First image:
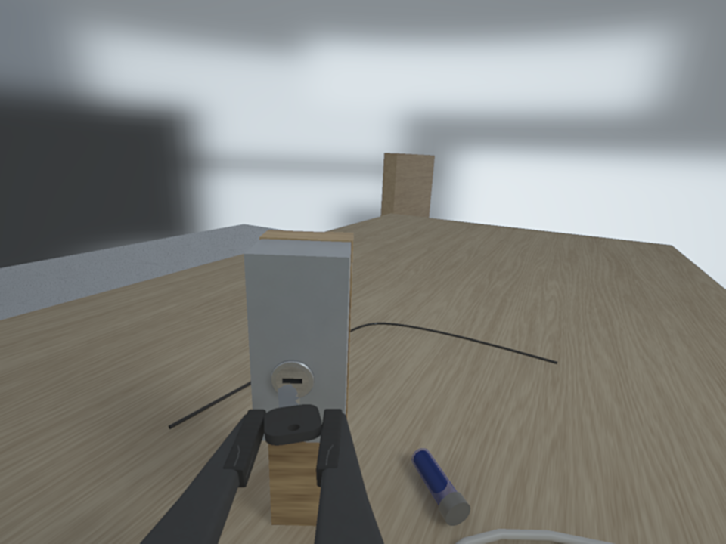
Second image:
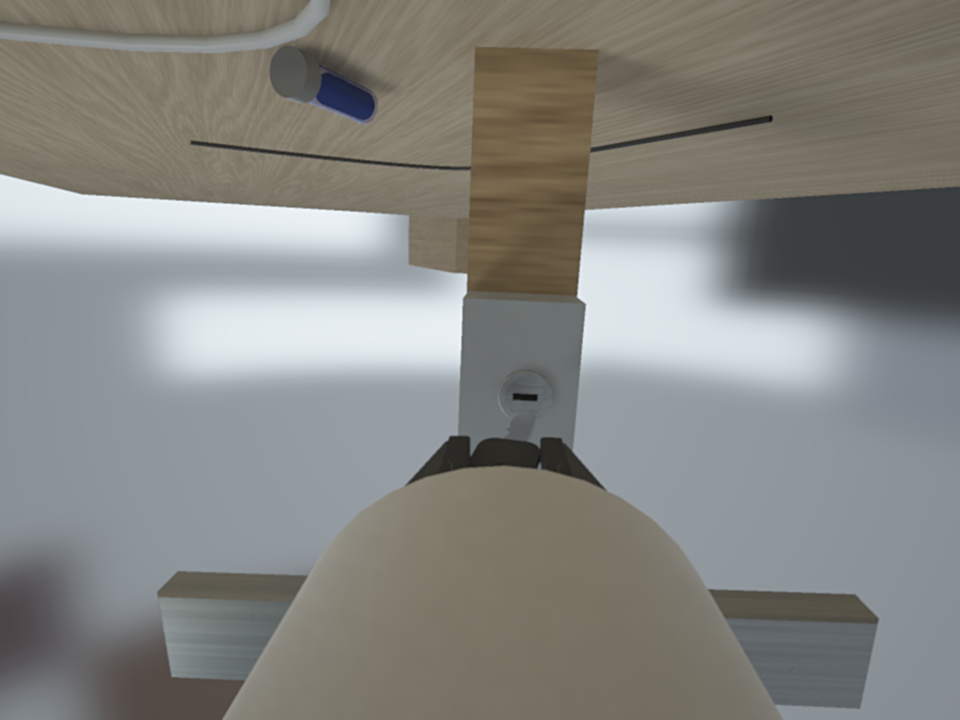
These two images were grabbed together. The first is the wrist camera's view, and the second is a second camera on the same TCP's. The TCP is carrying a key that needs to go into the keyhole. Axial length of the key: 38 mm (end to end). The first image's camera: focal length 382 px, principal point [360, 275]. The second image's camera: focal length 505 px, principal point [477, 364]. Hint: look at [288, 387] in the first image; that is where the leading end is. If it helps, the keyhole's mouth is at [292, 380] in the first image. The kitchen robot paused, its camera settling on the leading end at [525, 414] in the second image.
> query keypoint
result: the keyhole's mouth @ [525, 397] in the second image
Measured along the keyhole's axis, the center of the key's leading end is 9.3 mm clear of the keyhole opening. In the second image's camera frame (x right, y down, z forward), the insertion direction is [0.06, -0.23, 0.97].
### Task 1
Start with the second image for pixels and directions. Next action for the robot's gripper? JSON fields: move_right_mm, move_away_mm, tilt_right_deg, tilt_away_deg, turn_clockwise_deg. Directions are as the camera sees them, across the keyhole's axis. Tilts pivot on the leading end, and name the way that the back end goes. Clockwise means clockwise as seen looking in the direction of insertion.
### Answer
{"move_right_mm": 0.4, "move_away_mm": -3.0, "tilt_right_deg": 15, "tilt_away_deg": -7, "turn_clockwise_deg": 3}
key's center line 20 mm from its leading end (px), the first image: [291, 410]
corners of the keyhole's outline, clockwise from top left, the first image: [282, 377], [302, 378], [302, 383], [282, 383]
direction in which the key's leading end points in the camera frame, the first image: [-0.24, -0.14, 0.96]
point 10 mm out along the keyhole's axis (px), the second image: [526, 406]
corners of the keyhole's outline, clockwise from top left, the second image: [512, 392], [538, 394], [537, 401], [512, 400]
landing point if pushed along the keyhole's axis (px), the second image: [524, 405]
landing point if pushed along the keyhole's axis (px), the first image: [291, 374]
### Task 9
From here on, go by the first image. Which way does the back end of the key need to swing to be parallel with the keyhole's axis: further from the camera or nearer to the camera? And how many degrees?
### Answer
12.9 degrees further
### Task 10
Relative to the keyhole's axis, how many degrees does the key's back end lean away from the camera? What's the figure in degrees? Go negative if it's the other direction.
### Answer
-12.9
